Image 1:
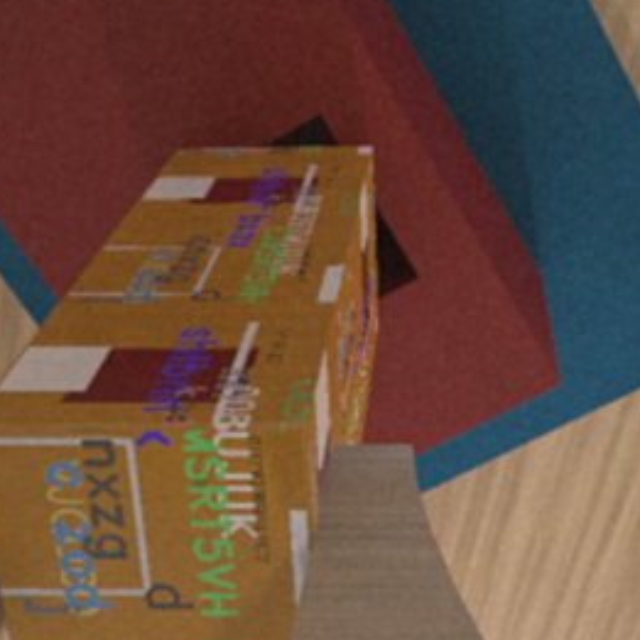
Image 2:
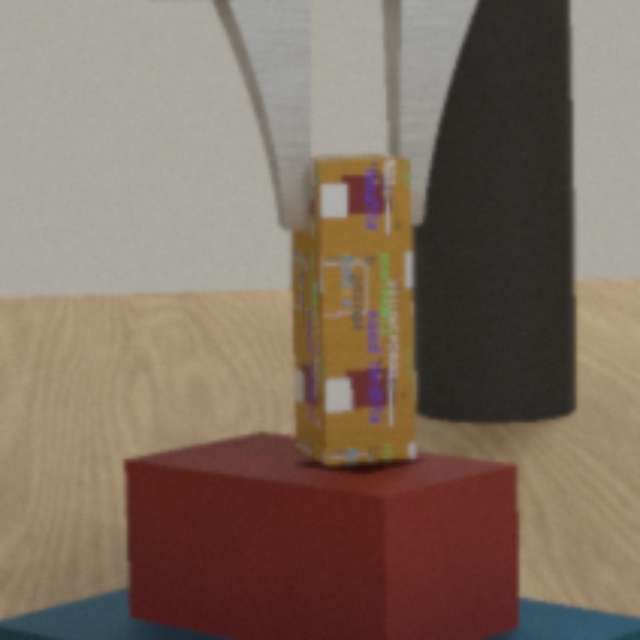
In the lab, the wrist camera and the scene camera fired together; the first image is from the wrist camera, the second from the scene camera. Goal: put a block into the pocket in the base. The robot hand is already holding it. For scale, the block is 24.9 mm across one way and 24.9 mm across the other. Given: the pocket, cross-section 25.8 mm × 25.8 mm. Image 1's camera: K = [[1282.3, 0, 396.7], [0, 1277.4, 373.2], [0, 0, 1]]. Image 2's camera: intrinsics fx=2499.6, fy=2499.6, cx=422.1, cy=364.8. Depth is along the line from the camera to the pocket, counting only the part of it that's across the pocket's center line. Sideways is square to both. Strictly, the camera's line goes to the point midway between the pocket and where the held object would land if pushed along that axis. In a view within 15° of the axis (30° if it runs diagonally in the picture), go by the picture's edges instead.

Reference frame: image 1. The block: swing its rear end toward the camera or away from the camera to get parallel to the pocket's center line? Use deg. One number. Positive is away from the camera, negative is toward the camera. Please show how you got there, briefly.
If it were straight, the block would be seen about 20° from end-on
It's seen about 20° from end-on
Its rear end leans 20 - 20 = 0°
Final answer: 0

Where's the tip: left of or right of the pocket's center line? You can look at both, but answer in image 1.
Left

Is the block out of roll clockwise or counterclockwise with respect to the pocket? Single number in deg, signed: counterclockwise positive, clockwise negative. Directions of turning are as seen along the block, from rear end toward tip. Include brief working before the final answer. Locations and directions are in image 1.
Across its tip, its midline runs from (191, 239) to (372, 238)
Matched to the pocket, that would run from (205, 280) to (359, 195)
So it's rolled about 29° clockwise
Final answer: -29
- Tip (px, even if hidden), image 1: (281, 238)
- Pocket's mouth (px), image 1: (288, 243)
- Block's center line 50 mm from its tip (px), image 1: (217, 403)
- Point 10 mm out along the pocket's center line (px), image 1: (279, 268)
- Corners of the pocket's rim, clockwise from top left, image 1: (155, 208), (320, 113), (419, 277), (260, 362)
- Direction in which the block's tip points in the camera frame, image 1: [0.04, -0.42, 0.91]
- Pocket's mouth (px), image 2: (359, 462)
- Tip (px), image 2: (354, 454)
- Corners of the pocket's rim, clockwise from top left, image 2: (291, 465), (354, 451), (427, 460), (364, 475)
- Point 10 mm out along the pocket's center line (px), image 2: (358, 426)
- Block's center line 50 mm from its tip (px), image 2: (351, 268)
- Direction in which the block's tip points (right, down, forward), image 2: [0.02, 0.99, 0.14]
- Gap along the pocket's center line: 2.2 mm
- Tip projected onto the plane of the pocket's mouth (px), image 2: (355, 462)
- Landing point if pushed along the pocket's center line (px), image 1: (283, 233)
